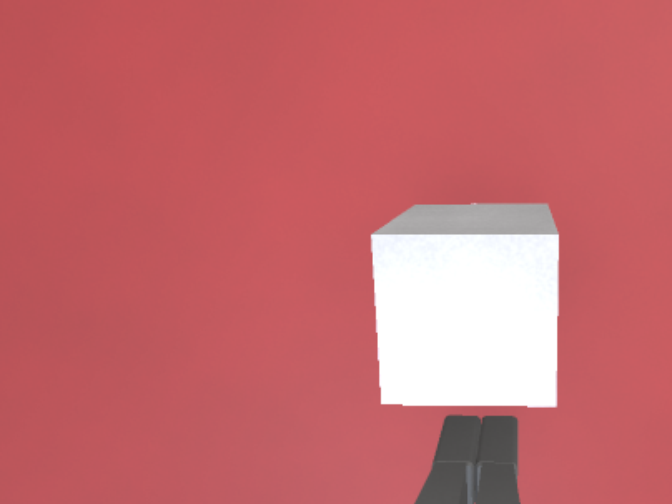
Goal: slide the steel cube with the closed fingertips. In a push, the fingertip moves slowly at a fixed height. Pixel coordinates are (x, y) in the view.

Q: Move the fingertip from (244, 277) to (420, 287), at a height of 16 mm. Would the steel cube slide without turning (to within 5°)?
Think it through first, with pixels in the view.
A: In the view, it goes mostly right.
The center of mass is at (475, 290).
The push's line passes through the center of mass.
Pushing right, through the center of mass, slides it with almost no turn.
Answer: Yes
